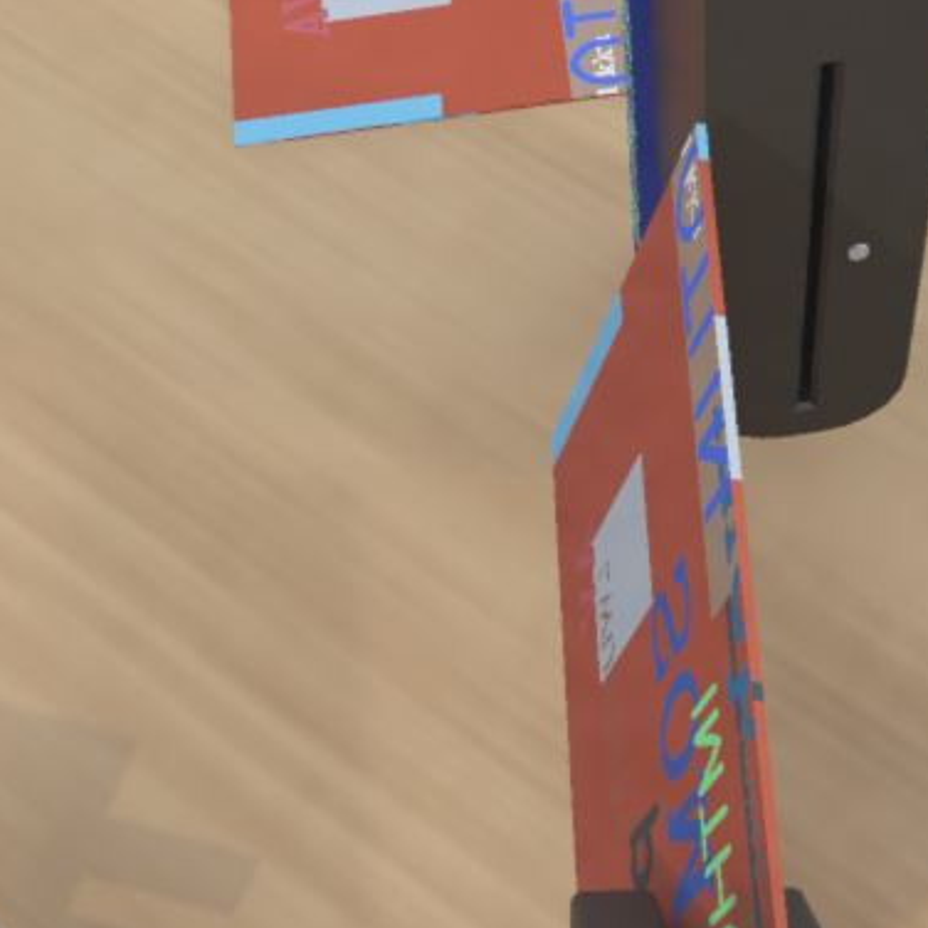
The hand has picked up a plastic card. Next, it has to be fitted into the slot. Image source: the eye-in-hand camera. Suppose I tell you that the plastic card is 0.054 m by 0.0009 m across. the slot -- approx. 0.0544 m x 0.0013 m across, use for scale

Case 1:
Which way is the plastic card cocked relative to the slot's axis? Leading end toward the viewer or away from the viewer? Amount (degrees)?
Toward, 1 degree

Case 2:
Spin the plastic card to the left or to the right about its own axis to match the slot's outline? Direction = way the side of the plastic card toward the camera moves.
Left

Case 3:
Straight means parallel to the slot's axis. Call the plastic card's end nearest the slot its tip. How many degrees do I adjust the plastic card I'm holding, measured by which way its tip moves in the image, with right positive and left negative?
-5°

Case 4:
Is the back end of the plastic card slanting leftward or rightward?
It slants leftward.
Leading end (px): (619, 298)
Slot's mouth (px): (816, 257)
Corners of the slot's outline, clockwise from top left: (822, 76), (837, 74), (811, 401), (799, 402)
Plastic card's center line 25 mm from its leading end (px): (636, 523)
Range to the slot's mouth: 21.0 cm
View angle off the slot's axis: 55 degrees
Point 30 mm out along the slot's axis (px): (879, 520)
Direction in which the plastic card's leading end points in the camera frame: [-0.02, -0.90, 0.45]
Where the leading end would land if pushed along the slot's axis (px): (616, 285)
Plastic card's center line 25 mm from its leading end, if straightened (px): (658, 517)
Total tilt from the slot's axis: 5 degrees
